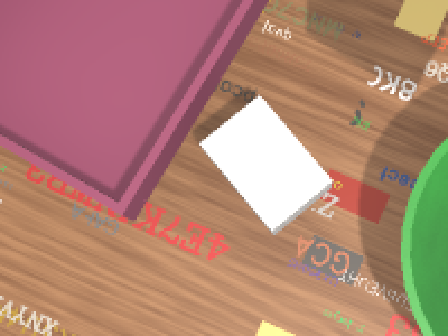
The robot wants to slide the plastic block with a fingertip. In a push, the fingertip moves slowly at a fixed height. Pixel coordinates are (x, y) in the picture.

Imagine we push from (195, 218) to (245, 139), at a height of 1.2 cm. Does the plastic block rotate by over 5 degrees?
Yes.
